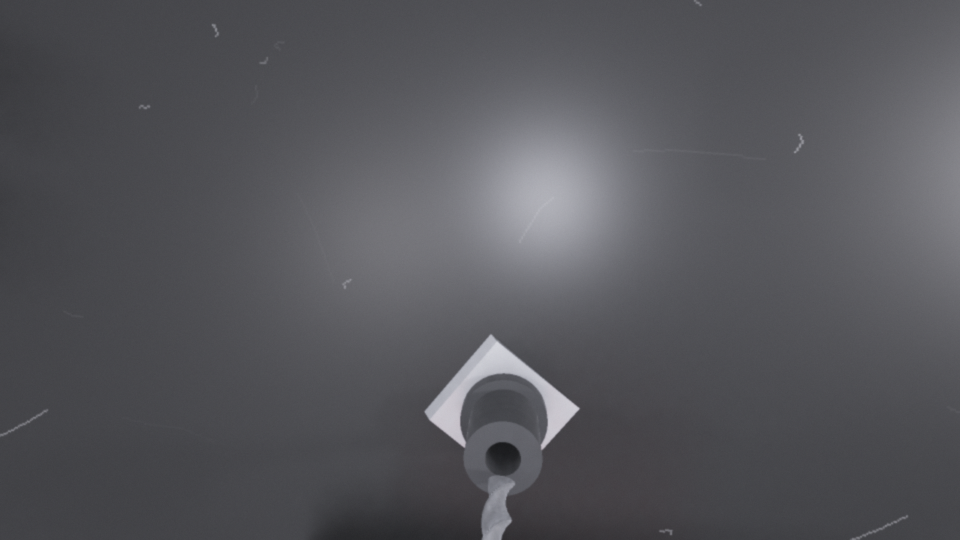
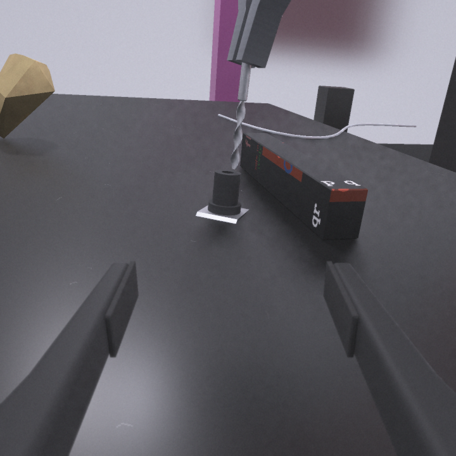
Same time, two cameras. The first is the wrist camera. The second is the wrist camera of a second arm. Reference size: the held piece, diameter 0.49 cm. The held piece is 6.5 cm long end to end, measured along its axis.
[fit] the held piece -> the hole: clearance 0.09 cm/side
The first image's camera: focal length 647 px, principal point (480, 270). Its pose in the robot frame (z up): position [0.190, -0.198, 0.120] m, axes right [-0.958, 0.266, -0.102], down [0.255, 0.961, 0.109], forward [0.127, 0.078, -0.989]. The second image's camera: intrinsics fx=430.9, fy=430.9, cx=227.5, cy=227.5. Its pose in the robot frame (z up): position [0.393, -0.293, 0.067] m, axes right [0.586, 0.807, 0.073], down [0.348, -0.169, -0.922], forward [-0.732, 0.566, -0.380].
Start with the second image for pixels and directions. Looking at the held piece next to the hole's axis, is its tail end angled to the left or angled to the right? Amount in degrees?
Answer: 1° right

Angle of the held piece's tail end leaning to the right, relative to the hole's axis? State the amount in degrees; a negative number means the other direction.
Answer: 1

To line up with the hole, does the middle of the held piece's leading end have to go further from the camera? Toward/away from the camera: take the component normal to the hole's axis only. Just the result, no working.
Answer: No

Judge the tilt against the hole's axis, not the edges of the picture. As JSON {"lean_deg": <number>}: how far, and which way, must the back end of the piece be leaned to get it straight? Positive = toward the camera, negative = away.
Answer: {"lean_deg": -3}
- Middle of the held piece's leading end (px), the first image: (501, 481)
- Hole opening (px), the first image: (502, 458)
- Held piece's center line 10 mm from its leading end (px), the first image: (497, 510)
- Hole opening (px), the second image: (227, 172)
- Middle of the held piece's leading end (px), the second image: (233, 168)
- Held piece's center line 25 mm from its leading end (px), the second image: (239, 121)
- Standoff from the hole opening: 2.3 mm
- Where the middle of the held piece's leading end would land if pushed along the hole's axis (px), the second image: (233, 172)
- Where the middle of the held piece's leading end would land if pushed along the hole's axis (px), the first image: (501, 475)
